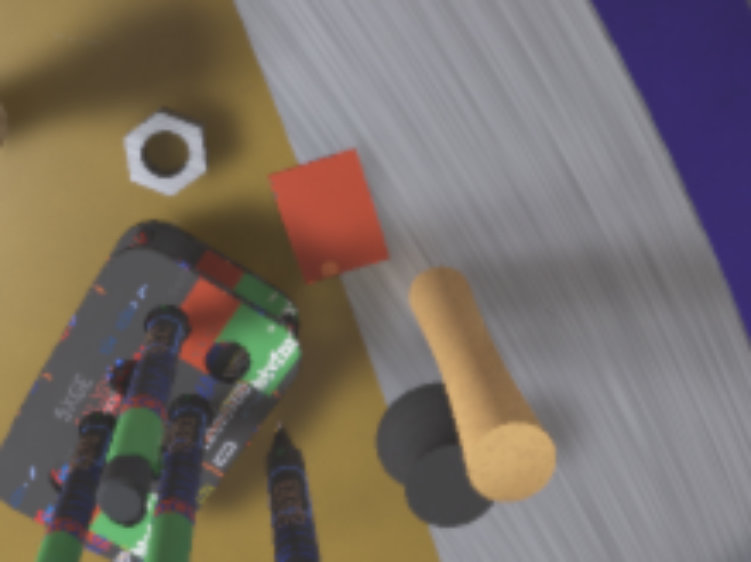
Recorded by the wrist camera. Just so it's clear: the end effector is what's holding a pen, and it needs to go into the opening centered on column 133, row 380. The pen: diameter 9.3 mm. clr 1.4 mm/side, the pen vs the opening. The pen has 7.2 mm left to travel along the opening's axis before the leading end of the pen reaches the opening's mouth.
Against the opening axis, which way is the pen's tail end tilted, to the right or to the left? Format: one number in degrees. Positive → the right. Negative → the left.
4
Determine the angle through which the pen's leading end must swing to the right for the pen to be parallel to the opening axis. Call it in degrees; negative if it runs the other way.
4
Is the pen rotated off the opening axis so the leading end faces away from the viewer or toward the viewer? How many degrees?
1 deg toward
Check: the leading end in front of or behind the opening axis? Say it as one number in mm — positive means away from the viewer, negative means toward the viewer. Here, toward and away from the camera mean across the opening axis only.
2.9
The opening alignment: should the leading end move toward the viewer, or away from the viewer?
toward
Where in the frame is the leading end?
[279, 424]
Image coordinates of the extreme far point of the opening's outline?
[130, 401]
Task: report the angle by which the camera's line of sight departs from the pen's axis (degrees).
29
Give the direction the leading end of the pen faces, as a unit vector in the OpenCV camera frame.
[-0.06, -0.56, 0.83]
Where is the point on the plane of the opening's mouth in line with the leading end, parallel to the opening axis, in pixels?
[279, 411]
